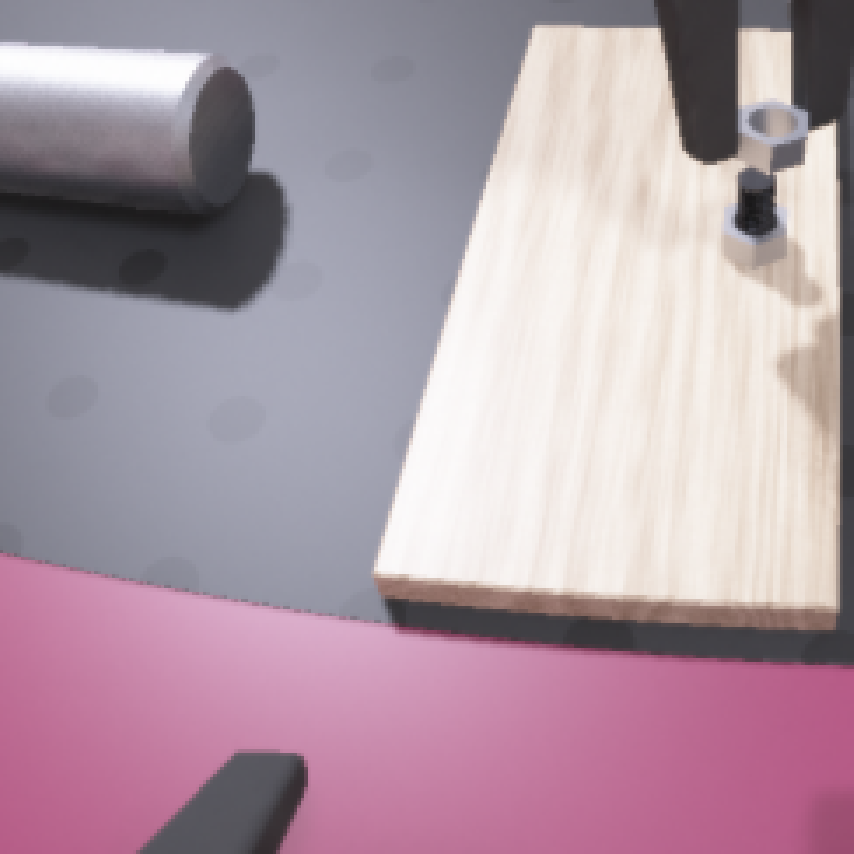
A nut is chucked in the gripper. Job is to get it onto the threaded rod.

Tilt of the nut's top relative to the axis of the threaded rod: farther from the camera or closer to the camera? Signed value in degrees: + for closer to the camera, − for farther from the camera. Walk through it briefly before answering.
If it were straight, the nut would be seen about 51° from end-on
It's seen about 53° from end-on
Its top leans 53 - 51 = 2° farther from the camera, so its lower end points closer to the camera
So: -2
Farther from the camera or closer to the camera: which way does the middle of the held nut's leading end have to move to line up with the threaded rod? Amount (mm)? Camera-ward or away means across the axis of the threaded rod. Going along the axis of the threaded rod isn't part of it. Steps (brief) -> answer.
Lower end at (770, 151), threaded rod at (756, 177)
Gap along the axis ≈ 7.0 mm
Pushed straight on, it lands at (769, 188)
Its miss has a component of 11.5 px closer to the camera
Scale that way ≈ 4.56 px/mm
Offset = 11.5 / 4.56 = 2.5 mm
So: Farther, 2.5 mm
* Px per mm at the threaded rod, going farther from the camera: 4.5
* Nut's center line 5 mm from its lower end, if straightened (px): (770, 122)
